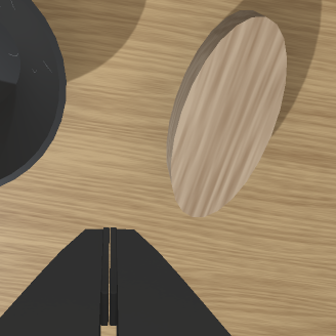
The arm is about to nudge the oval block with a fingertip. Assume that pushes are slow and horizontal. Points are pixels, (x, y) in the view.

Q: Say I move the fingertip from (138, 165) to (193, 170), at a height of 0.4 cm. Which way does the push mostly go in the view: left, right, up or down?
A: right

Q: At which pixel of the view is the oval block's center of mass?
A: (221, 115)

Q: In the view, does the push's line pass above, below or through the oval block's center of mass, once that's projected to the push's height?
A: Below it

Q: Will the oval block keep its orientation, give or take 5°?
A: No.
